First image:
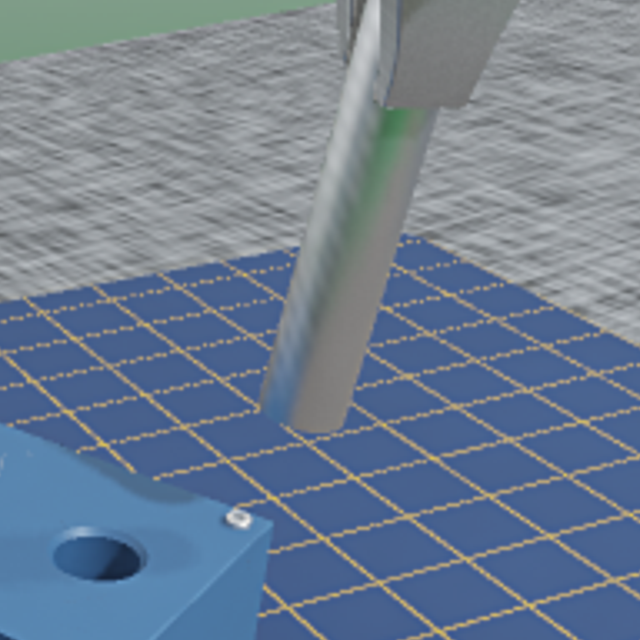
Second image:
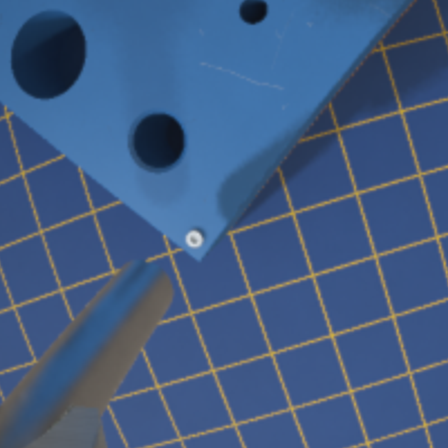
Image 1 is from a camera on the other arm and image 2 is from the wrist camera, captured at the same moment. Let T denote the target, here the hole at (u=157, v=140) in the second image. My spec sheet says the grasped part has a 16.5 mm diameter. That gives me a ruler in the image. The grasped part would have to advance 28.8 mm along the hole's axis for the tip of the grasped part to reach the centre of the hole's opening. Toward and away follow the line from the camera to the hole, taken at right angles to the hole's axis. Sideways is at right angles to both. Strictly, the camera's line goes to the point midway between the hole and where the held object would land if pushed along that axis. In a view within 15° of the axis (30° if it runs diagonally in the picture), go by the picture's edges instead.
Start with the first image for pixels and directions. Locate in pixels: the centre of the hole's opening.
x=97, y=553
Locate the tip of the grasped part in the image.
x=301, y=411
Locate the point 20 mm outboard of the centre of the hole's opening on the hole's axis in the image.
x=106, y=462
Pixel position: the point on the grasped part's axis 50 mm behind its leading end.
x=375, y=151
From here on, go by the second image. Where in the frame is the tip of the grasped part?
x=143, y=288
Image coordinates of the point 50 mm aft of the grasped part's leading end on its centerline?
x=63, y=395
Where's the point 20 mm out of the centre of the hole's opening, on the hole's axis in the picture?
x=132, y=146
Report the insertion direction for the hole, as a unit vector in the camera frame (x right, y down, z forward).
[0.00, -0.28, 0.96]
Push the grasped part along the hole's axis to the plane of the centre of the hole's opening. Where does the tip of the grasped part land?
x=175, y=259
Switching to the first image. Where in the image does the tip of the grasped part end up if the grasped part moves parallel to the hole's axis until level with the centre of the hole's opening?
x=278, y=541
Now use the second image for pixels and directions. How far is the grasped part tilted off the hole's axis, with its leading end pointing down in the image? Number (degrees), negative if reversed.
-6
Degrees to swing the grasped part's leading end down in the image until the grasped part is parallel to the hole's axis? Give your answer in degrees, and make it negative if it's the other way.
6
